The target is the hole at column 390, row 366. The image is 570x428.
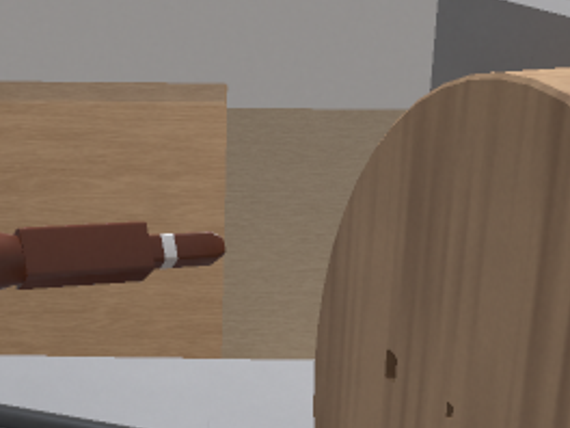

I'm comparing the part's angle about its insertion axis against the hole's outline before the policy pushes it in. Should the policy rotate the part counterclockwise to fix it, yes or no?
No.

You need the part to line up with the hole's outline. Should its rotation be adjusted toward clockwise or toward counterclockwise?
It should be adjusted toward clockwise.

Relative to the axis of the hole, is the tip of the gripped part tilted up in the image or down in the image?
down

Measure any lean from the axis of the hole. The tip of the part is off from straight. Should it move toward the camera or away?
toward

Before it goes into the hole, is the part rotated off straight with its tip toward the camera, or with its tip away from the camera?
It's rotated with its tip away from the camera.

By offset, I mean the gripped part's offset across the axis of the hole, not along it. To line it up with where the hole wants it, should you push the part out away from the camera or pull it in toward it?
Push out

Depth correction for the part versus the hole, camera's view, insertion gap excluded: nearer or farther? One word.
farther

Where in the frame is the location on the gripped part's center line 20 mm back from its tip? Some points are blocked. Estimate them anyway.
[82, 255]

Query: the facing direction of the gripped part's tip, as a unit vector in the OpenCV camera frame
[0.91, -0.14, 0.38]

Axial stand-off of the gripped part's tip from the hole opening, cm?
2.7 cm

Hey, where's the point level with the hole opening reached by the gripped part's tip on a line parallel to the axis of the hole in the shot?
[407, 228]
